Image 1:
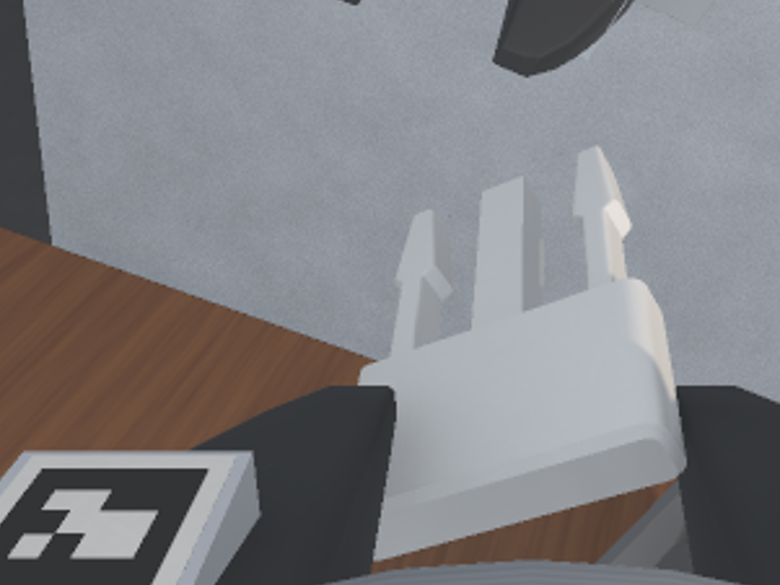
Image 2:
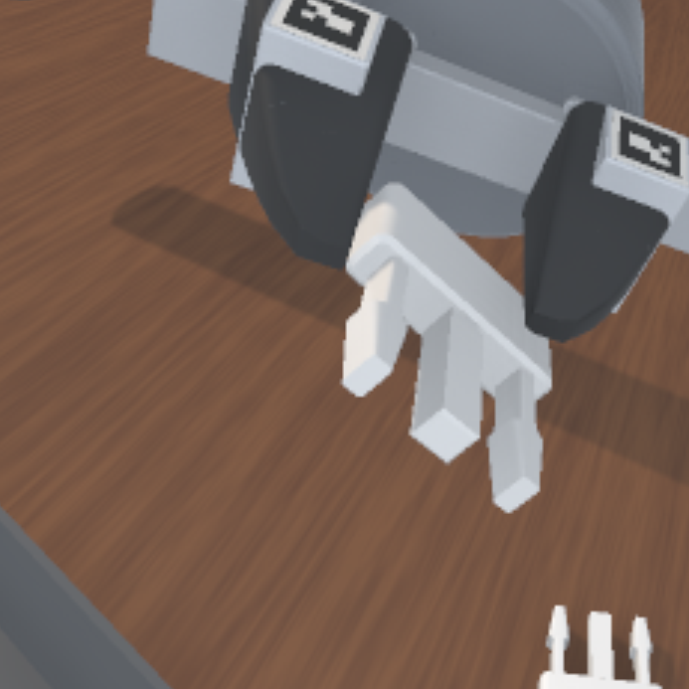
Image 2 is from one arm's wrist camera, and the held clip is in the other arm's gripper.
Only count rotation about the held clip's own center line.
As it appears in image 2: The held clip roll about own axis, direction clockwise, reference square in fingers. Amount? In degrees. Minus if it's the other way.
26
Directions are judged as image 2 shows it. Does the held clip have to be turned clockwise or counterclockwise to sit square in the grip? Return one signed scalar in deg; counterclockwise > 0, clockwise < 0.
26
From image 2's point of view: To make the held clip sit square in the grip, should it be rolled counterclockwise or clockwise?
counterclockwise
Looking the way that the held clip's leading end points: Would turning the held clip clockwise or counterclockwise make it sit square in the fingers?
clockwise
